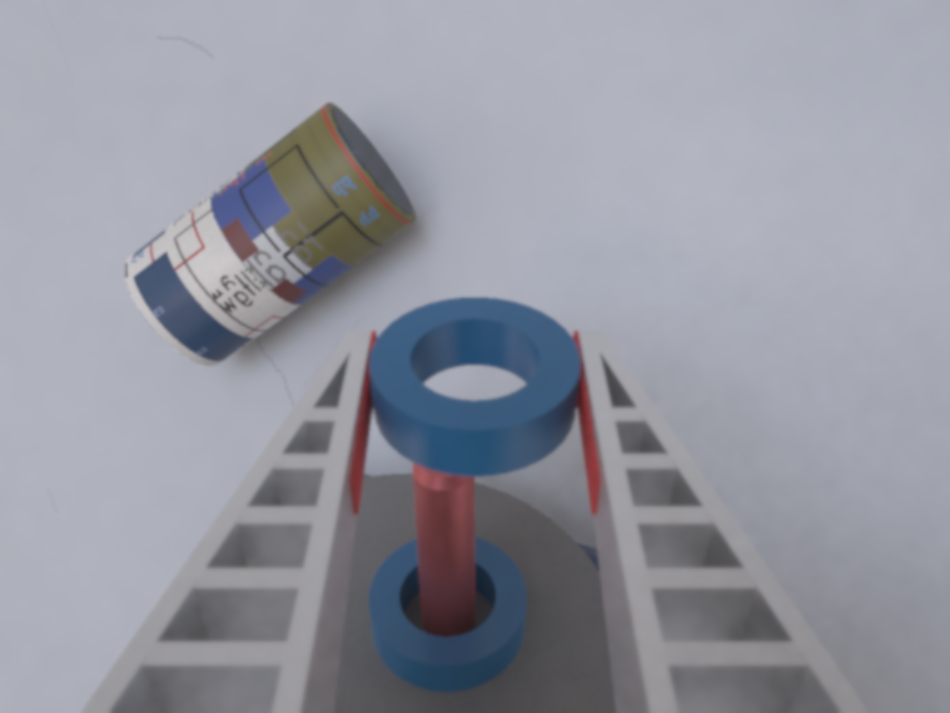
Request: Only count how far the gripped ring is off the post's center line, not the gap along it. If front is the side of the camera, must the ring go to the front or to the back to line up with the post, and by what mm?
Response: To the back, 4.0 mm.
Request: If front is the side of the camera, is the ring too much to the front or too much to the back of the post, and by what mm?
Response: Too much to the front, 4.0 mm.
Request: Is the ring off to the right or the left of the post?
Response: It's off to the right.
